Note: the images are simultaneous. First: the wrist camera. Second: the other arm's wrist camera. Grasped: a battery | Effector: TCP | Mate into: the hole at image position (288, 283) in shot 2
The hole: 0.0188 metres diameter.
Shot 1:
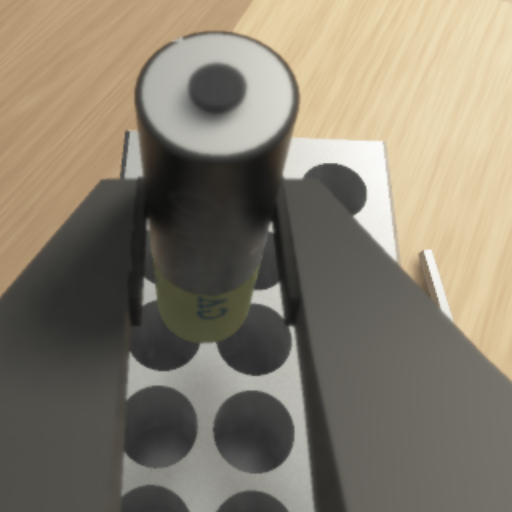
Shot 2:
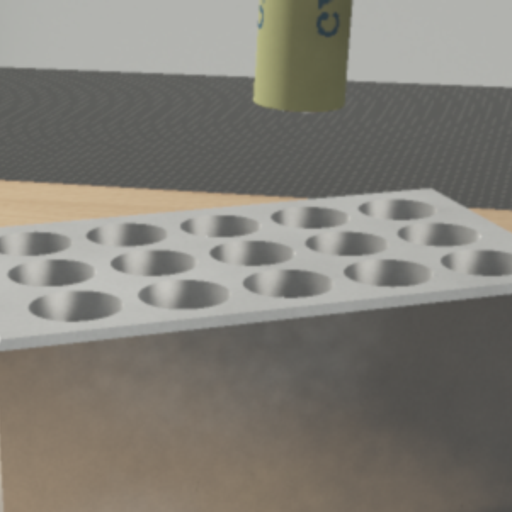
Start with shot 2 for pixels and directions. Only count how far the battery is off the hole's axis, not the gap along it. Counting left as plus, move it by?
1.4 mm

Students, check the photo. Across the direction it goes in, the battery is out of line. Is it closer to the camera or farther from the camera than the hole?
Farther

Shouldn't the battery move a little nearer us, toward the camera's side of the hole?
Yes

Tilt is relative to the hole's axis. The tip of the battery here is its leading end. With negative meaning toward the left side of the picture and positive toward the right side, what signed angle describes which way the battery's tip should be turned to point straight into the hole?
+3°
